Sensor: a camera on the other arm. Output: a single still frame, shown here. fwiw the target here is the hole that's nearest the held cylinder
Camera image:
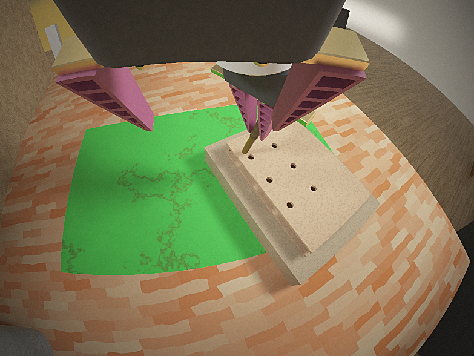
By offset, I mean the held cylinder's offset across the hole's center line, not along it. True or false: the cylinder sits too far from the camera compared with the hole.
True
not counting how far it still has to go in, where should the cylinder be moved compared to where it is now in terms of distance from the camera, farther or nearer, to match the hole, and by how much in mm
nearer, 4.6 mm
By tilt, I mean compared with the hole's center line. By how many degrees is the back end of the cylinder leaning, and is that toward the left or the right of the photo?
12°, toward the right.
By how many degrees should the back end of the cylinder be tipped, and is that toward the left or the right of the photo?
12°, toward the left.
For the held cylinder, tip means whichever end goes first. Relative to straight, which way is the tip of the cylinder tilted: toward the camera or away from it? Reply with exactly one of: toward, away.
away
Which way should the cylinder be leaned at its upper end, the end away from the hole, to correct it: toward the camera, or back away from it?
Back away from it
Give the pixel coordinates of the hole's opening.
x=250, y=157
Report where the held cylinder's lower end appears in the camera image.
x=244, y=151
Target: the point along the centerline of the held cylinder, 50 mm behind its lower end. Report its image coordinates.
x=255, y=132
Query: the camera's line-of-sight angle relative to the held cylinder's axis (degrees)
32°
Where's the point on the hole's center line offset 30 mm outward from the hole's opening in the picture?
x=253, y=142
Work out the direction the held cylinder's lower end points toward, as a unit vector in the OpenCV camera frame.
[-0.18, 0.50, 0.85]
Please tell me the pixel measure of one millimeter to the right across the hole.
0.7
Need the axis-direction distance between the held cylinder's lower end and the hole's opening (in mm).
4.4 mm
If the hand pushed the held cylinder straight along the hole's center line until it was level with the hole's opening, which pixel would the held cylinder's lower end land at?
x=244, y=153
